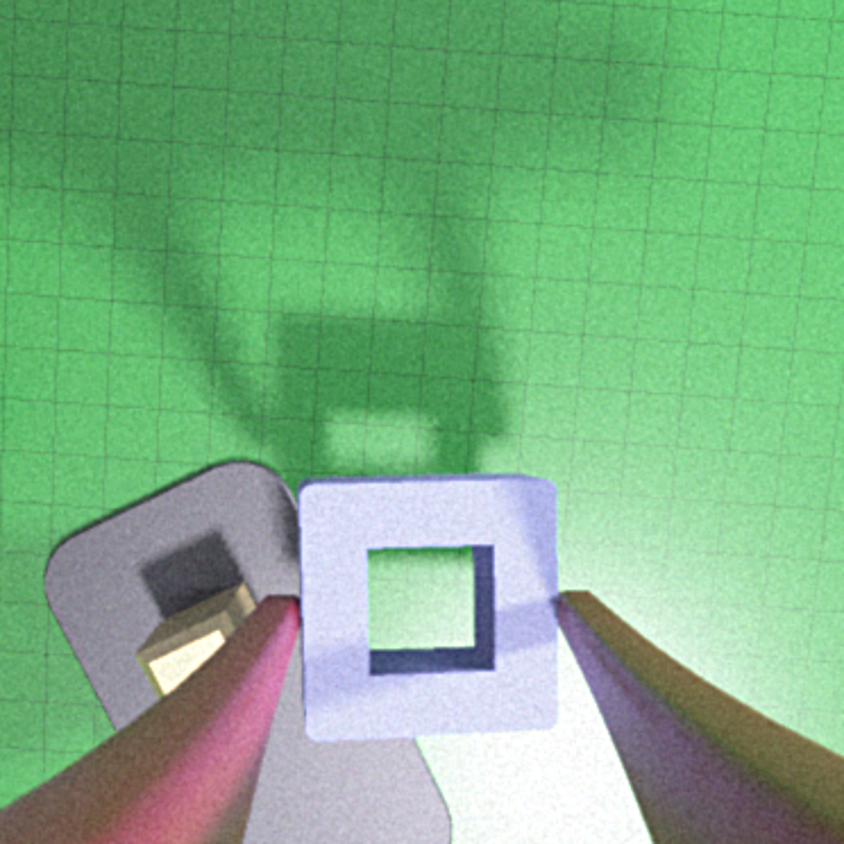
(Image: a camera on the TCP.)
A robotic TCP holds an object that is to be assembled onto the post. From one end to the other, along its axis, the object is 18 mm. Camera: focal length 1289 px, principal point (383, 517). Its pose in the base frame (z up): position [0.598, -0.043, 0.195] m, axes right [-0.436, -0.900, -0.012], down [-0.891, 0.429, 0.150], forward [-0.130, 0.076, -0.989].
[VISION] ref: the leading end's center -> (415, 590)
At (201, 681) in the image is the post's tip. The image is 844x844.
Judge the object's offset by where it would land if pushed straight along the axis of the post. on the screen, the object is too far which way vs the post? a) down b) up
b
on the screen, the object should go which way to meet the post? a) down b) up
a
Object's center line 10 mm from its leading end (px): (423, 600)
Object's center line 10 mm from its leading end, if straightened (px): (416, 605)
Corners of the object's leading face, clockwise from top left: (296, 477), (528, 472), (530, 699), (302, 708)
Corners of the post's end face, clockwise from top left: (149, 663), (218, 631), (253, 698), (184, 731)
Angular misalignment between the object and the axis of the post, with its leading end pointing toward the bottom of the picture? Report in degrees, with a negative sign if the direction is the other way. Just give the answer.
+4
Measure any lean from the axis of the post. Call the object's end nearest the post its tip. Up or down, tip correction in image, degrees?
Up 4°
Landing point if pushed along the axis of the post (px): (414, 579)
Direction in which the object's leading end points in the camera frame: [-0.09, -0.08, 0.99]
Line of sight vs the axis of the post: 18°
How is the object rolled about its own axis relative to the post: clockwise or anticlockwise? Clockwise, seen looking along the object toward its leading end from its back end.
Clockwise
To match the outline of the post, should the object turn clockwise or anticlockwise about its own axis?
Anticlockwise
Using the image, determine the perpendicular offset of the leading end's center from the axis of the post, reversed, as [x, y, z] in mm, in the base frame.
[-0.2, 35.9, 0.0]
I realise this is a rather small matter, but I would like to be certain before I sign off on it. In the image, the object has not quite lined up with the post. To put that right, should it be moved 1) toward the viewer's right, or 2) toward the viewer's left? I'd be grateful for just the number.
2
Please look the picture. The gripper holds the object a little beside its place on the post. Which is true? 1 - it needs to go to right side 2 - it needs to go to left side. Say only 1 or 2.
2
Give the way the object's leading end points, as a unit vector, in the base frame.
[-0.02, 0.12, -0.99]
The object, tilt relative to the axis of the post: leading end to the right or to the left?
Left
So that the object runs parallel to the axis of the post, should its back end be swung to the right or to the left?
Left
